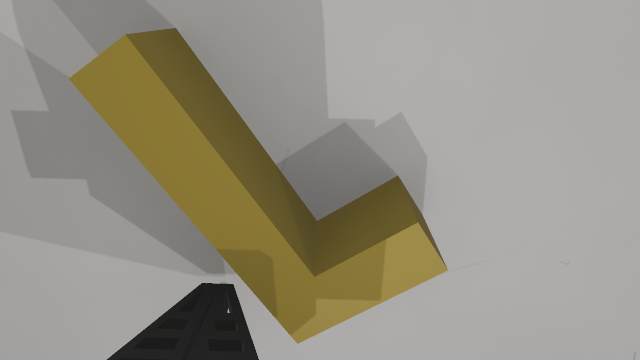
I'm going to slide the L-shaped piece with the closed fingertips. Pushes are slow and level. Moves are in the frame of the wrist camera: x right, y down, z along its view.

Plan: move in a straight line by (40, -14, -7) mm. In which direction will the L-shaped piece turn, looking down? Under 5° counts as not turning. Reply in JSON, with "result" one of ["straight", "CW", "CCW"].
{"result": "CCW"}
